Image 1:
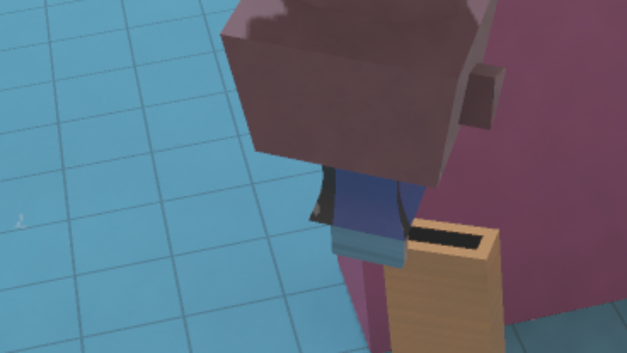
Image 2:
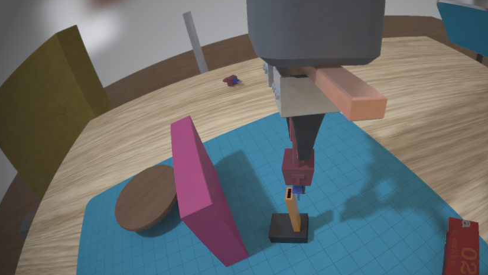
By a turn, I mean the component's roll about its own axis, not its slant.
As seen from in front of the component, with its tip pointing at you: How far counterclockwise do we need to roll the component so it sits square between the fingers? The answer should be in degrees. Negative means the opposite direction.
-17

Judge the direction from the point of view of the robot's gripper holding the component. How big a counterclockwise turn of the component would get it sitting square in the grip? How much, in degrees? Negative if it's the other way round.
17

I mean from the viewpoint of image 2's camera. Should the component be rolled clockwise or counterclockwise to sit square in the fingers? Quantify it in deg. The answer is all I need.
Counterclockwise, 17°

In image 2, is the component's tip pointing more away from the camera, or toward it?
Away
